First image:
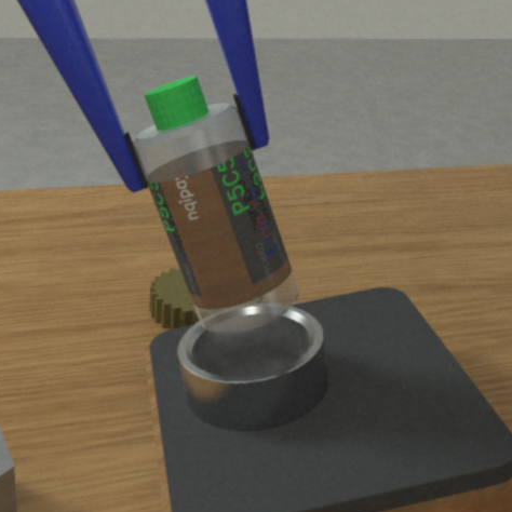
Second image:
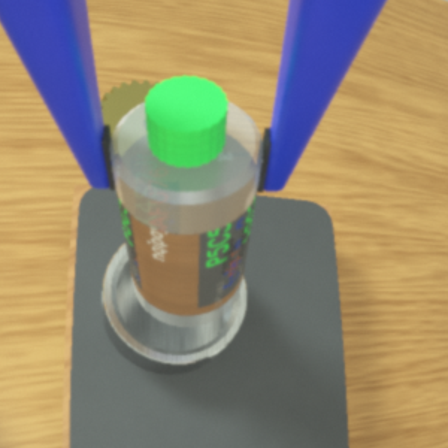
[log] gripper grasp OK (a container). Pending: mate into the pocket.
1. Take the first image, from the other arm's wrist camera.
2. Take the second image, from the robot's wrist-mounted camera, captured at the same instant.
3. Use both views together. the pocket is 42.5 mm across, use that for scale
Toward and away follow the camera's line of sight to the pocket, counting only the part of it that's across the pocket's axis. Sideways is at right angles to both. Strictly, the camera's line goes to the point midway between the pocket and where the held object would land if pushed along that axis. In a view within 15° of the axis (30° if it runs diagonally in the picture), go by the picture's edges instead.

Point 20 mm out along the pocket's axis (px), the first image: (242, 290)
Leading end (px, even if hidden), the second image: (187, 280)
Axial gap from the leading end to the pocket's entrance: 11 mm
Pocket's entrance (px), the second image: (176, 291)
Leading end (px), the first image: (251, 310)
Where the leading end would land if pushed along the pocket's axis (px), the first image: (255, 337)
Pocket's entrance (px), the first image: (249, 339)
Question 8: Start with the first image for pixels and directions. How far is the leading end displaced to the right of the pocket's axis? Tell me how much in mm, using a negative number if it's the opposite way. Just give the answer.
2
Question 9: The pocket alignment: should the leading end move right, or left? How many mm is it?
2 mm left
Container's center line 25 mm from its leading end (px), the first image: (228, 246)
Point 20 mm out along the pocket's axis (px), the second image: (185, 271)
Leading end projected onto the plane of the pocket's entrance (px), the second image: (182, 291)
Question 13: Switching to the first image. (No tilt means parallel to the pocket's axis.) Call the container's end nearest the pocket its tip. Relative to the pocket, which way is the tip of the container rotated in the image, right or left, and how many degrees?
Right, 11 degrees
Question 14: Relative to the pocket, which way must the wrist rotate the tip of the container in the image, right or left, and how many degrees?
Left, 11 degrees
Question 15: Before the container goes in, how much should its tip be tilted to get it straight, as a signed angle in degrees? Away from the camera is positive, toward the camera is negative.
+7°
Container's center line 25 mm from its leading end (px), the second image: (187, 241)
